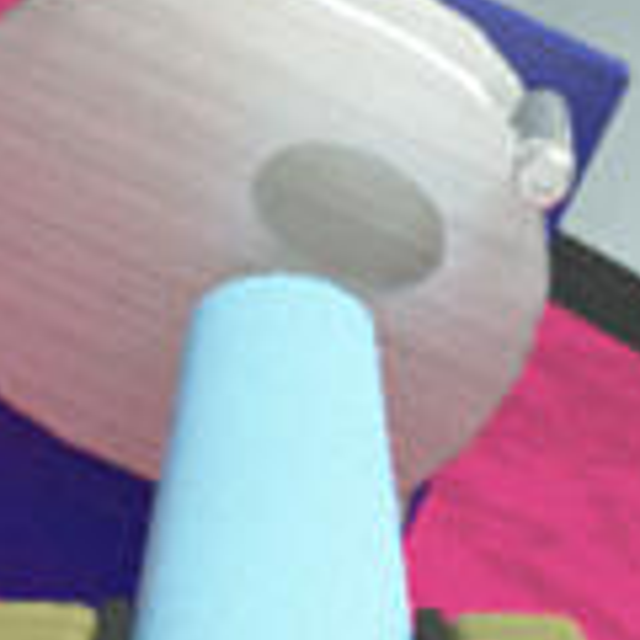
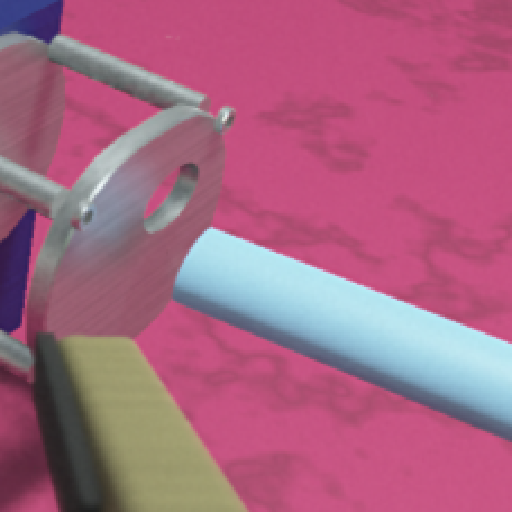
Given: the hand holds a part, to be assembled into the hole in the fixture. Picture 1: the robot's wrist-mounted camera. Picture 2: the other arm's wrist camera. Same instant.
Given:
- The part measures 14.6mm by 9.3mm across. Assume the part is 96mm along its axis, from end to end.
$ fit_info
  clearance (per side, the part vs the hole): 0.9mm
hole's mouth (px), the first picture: (348, 217)
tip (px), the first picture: (279, 334)
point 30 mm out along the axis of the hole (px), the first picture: (319, 295)
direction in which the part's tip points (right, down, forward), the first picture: [-0.03, -0.25, 0.97]
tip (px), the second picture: (193, 264)
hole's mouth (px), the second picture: (171, 197)
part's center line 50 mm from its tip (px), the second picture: (498, 387)
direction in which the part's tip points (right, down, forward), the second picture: [-0.82, -0.34, 0.46]
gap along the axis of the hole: 7 mm
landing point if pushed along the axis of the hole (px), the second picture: (159, 247)
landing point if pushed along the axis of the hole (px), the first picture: (287, 316)
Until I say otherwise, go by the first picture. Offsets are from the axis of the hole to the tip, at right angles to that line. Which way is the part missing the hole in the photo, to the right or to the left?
It's missing it to the left.
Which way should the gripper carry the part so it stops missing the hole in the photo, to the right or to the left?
It should carry it to the right.
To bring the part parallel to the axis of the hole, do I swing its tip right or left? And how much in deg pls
right, 5°
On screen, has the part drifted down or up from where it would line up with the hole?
Down
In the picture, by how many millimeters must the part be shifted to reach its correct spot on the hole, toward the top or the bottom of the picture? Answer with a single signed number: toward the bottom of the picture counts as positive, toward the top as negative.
-8 mm
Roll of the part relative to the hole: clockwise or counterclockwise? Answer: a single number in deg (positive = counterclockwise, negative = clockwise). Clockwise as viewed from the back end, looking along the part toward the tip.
+23
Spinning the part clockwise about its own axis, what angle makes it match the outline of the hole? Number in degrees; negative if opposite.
+23
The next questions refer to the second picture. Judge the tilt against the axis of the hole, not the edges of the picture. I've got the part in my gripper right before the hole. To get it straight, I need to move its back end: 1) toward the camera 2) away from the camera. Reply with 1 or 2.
1
